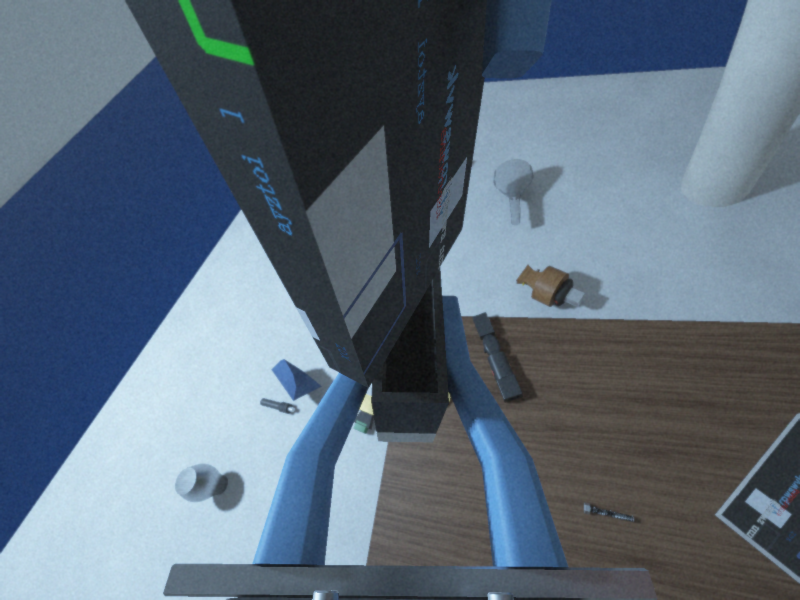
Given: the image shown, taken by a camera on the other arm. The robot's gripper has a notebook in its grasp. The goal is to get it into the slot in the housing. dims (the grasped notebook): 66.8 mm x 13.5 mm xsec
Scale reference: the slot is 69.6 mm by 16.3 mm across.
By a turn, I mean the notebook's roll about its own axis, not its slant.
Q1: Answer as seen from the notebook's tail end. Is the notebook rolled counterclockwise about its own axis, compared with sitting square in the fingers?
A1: No
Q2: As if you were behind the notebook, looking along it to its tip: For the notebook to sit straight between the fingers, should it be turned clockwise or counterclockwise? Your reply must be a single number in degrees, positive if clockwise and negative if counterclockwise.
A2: -28
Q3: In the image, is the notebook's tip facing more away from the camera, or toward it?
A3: Away
